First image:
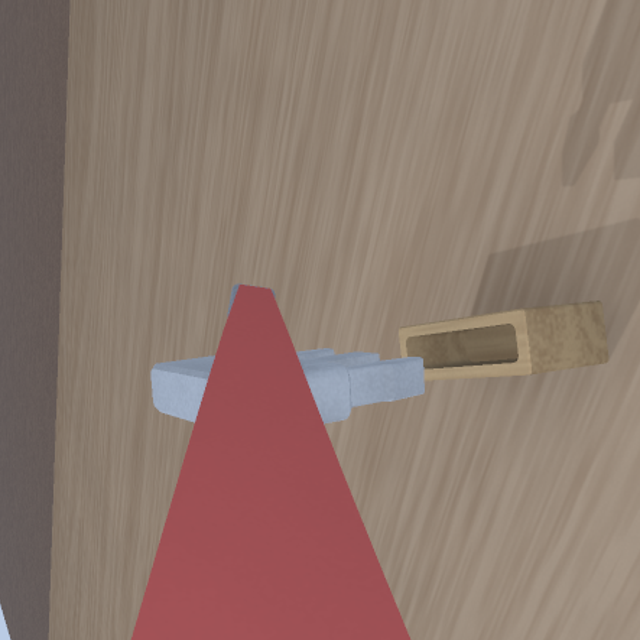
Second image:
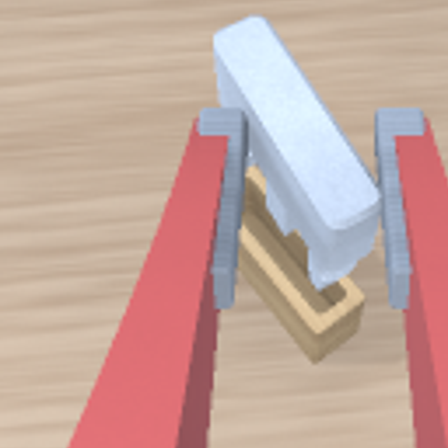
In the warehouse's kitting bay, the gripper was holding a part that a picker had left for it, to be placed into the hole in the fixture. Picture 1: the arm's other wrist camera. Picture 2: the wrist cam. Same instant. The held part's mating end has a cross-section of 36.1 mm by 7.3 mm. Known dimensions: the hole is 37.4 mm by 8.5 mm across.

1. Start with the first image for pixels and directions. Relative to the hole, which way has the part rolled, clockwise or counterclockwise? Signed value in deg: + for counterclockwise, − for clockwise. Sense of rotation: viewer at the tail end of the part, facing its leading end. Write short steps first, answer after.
Across its leading end, its midline runs from (369, 352) to (371, 386)
Matched to the hole, that would run from (368, 352) to (373, 386)
So it's rolled about 8° clockwise
Answer: -8
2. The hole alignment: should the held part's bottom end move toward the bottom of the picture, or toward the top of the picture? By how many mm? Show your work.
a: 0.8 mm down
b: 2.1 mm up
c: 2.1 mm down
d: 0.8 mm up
Leading end at (370, 369), hole at (457, 348)
Gap along the axis ≈ 29.0 mm
Pushed straight in, it lands at (475, 355)
Its miss has a component of 8.9 px toward the bottom of the picture
Scale that way ≈ 4.34 px/mm
Offset = 8.9 / 4.34 = 2.1 mm
Answer: b
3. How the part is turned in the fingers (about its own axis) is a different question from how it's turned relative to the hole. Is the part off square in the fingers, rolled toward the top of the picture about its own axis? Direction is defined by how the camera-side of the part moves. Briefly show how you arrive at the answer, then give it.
Across its leading end, its midline runs from (369, 352) to (371, 386)
Square in the fingers, that would run from (375, 355) to (365, 383)
So it's rolled about 30° toward the top of the picture
Answer: Yes
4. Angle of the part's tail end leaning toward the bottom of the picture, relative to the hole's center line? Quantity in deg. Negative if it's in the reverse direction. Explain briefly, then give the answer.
Leading end at (370, 369)
30 mm back along its center line: (248, 389)
If it were straight, that would be at (244, 385)
The difference has a component of 3.6 px toward the bottom of the picture
At about 5.15 px/mm, that's 3.6 / 5.15 = 0.7 mm
Its tail end leans asin(0.7 / 30) = 1° that way, so its leading end points toward the top of the picture
Answer: +1
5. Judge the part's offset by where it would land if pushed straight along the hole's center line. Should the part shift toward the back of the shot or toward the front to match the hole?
Toward the back
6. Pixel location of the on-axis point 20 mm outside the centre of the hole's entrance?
(387, 357)
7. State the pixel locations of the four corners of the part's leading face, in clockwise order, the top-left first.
(324, 347), (423, 357), (424, 394), (326, 379)
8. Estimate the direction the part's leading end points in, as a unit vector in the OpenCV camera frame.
[0.87, -0.12, 0.48]
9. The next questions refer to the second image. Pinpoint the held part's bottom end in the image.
(291, 212)
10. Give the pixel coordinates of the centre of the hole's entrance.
(282, 243)
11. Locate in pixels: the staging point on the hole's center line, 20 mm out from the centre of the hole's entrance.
(282, 206)
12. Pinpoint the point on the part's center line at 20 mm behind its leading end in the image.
(293, 171)
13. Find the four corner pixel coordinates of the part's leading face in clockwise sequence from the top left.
(235, 155), (267, 140), (350, 272), (317, 291)
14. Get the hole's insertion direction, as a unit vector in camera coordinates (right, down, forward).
[-0.02, 0.50, 0.86]
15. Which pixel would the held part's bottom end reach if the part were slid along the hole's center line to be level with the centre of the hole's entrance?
(290, 266)
